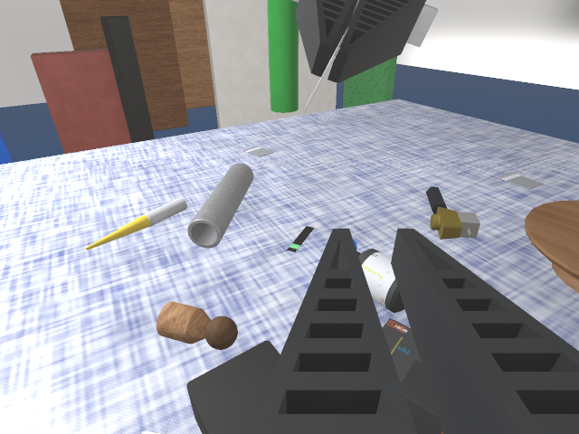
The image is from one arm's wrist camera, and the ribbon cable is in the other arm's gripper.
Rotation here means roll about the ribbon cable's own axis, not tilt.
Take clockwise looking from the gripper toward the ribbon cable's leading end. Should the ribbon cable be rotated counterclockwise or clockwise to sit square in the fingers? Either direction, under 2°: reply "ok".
clockwise

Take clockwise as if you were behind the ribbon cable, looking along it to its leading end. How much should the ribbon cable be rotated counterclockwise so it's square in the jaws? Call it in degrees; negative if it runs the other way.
-10

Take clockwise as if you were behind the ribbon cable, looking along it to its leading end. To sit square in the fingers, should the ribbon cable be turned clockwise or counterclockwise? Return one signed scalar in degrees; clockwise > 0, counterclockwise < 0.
+10
